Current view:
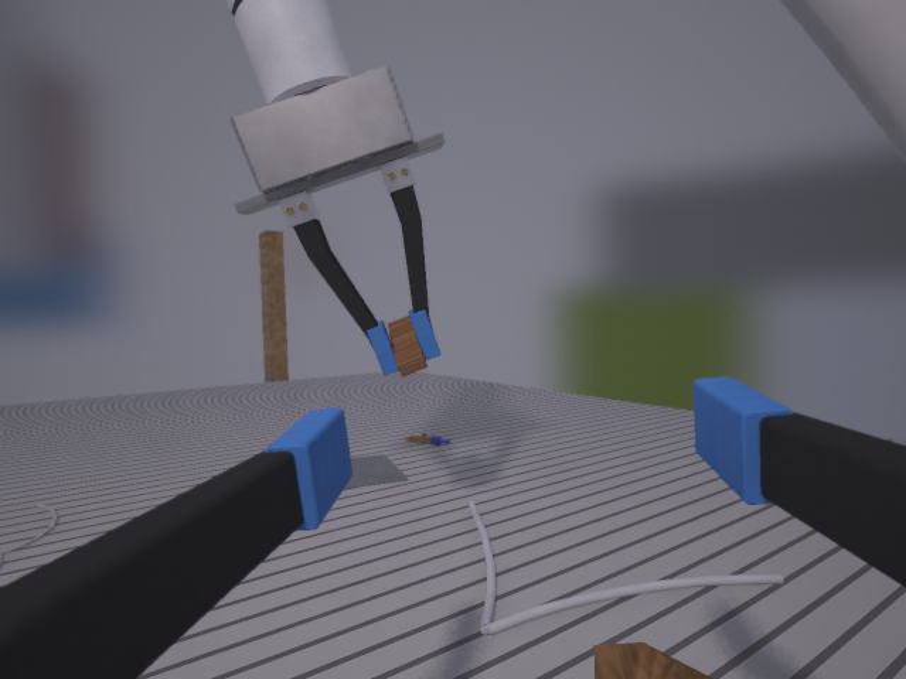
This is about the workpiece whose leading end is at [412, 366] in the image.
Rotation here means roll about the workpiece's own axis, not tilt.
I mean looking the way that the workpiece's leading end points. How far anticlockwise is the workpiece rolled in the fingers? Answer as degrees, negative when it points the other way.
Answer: -1.6
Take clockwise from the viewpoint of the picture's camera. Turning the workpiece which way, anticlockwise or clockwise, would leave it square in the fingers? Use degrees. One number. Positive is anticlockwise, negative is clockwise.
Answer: -1.6
